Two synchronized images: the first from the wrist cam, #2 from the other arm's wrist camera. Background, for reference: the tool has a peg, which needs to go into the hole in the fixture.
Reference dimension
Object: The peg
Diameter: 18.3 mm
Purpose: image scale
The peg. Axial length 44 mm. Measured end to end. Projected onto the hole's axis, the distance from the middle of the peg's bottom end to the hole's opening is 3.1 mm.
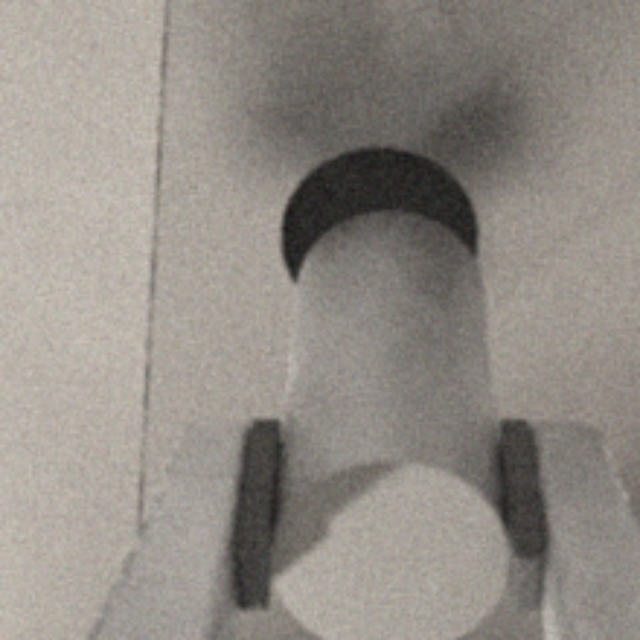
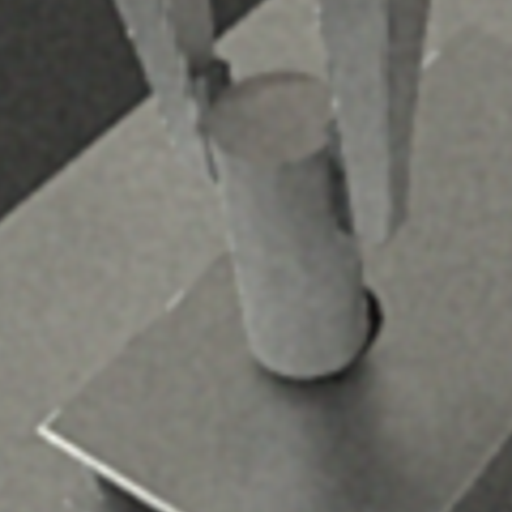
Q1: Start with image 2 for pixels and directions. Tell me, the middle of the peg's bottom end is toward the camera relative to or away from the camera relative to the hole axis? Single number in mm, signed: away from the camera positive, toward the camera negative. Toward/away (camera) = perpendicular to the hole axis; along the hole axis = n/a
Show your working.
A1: Image 2: tip at (308, 330), hole at (320, 320)
Image 1: tip at (390, 296), hole at (379, 239)
Let g be the gap along the axis, d the offset away from image 2's camera, and s the offset to the right in image 2
s ≈ -2.0 mm
In image 2 it looks -1.2 mm out along the axis: 0.65 g + 0.76 d = -1.2
In image 1 it looks 5.5 mm out along the axis: 0.43 g - 0.7 d - 0.57 s = 5.5
Solving: g = 3.2 mm, d = -4.3 mm
Answer: -4.3

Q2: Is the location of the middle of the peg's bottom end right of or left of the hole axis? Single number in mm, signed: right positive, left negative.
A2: -2.0
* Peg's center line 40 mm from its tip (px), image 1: (390, 530)
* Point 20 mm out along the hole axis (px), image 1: (378, 337)
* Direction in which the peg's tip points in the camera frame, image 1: [0.00, -0.50, 0.87]
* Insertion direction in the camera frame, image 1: [0.00, -0.50, 0.87]
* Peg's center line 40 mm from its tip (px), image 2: (279, 138)
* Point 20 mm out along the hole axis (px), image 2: (308, 231)
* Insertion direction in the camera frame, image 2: [0.03, 0.69, 0.72]
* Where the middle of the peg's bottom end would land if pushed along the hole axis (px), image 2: (310, 342)
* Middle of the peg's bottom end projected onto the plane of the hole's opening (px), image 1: (390, 281)
